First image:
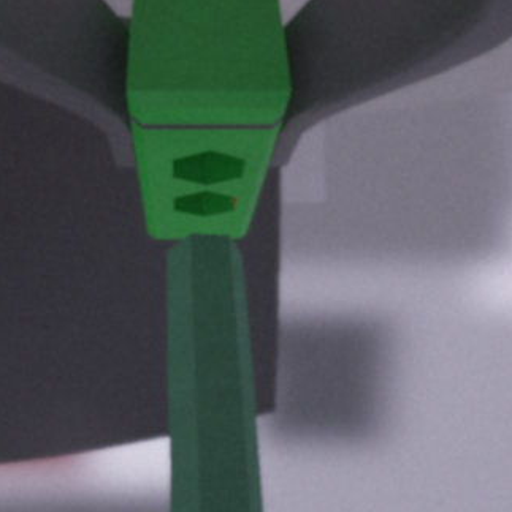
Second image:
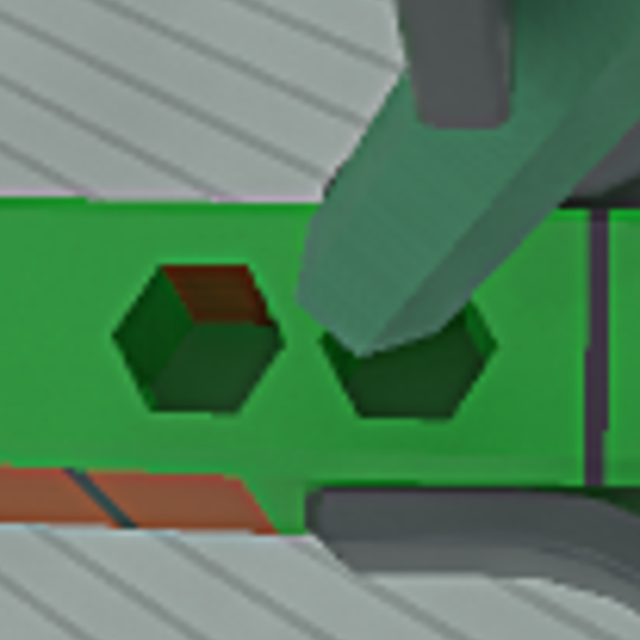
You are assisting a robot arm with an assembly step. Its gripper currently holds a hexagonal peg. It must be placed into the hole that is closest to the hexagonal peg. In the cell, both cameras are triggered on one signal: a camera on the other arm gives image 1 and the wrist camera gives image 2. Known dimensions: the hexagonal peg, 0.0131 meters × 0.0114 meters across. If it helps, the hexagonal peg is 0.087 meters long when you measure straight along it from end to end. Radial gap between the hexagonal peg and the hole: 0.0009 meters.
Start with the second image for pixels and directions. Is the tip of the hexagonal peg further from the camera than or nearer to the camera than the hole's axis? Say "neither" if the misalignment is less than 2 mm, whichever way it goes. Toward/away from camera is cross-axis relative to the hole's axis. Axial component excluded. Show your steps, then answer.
The second image: tip at (372, 277), hole at (408, 343)
The first image: tip at (204, 252), hole at (208, 168)
Let g be the gap along the axis, d the offset away from the second image's camera, and s the offset to the right in the second image
s ≈ -1.2 mm
In the second image it looks 5.7 mm out along the axis: 0.29 g + 0.96 d + 0.01 s = 5.7
In the first image it looks 14.7 mm out along the axis: 0.91 g + 0.11 d - 0.41 s = 14.7
Solving: g = 15.5 mm, d = 1.3 mm
So: neither
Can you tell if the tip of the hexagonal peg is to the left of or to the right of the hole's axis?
left
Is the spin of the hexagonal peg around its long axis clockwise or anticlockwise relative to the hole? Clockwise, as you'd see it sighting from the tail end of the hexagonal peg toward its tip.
anticlockwise
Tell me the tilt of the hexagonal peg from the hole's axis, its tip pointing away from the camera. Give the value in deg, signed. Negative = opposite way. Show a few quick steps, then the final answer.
Tip at (372, 277)
50 mm back along its center line: (554, 42)
If it were straight, that would be at (292, 6)
The difference has a component of 88.3 px nearer to the camera
At about 15.91 px/mm, that's 88.3 / 15.91 = 5.5 mm
Its tail end leans asin(5.5 / 50) = 6° that way, so its tip points further from the camera
So: 6
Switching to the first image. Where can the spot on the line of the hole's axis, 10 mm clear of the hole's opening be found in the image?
(209, 220)
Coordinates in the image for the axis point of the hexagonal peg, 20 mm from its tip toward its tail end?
(210, 357)
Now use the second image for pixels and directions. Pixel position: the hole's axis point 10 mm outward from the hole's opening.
(398, 309)
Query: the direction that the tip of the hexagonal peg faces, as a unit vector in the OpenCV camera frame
[-0.29, 0.37, 0.88]
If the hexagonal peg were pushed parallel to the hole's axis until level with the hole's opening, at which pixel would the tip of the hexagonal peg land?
(389, 333)
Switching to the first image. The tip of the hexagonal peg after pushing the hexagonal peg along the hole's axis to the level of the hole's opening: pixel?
(203, 172)
